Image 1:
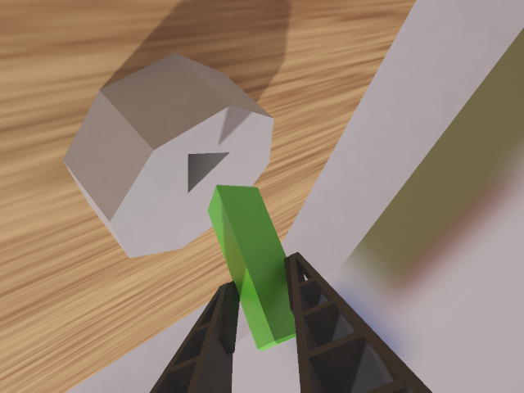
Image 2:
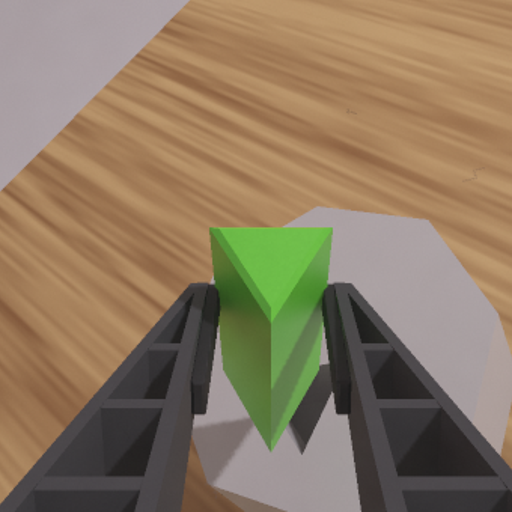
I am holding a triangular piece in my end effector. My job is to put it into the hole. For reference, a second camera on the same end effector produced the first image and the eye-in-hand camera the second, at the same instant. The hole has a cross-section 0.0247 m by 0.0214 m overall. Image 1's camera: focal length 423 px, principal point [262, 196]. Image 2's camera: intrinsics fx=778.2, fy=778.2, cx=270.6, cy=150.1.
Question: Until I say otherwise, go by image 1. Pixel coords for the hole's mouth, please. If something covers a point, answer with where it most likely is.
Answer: [202, 167]
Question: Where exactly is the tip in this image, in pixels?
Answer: [226, 192]
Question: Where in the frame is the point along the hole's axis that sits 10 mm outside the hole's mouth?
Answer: [217, 183]
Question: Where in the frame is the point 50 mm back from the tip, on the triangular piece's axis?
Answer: [277, 325]
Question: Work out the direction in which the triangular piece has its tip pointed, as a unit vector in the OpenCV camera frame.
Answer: [-0.36, -0.87, 0.33]
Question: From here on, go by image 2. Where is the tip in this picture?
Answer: [271, 398]
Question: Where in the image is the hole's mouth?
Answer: [300, 396]
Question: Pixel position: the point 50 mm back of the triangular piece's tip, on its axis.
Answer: [271, 272]
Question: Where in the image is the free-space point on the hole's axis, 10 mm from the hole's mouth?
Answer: [286, 379]
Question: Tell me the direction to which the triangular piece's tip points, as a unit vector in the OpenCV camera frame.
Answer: [0.00, 0.67, 0.74]
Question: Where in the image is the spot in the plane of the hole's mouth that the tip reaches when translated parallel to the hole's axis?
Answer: [300, 430]
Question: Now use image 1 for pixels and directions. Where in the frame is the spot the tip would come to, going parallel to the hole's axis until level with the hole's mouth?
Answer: [195, 159]
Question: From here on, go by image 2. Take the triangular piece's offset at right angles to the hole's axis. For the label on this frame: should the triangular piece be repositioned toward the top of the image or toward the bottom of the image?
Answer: Top
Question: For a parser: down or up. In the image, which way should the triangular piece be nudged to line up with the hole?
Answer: up
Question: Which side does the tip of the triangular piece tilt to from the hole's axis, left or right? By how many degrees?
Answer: left, 21°
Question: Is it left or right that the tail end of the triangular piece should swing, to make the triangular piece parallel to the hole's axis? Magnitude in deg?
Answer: left, 21°
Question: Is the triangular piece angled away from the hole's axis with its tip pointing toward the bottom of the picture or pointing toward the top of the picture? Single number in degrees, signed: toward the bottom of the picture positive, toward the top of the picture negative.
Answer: 1
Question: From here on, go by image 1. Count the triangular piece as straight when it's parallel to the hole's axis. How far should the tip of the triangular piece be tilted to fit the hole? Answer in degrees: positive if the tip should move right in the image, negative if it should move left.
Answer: -21°
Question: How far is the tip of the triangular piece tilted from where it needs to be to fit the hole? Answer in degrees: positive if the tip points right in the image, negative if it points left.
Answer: +21°
